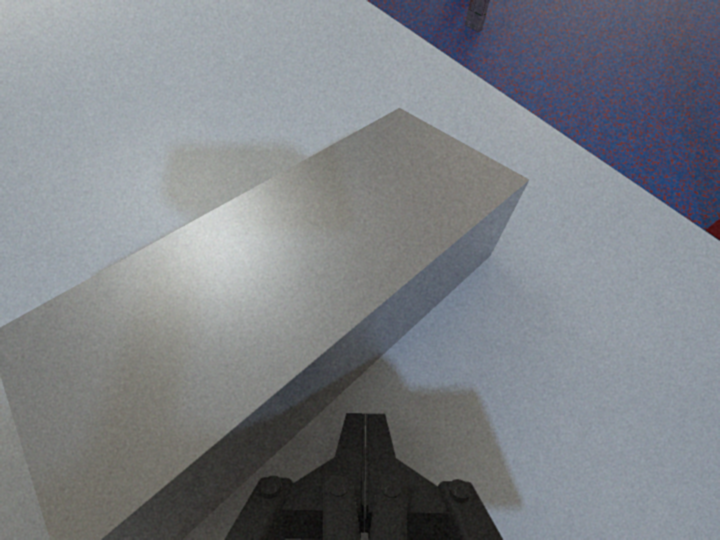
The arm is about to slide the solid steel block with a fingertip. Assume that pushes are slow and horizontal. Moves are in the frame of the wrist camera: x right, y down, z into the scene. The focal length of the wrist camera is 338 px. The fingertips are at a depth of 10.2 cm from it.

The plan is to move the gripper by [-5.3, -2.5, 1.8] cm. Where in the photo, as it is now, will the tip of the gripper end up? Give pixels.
[215, 330]

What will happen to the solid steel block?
It slides, and turns clockwise by about 35° (seen from above).

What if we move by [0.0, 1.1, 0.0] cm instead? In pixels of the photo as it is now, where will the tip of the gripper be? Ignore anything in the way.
[365, 461]
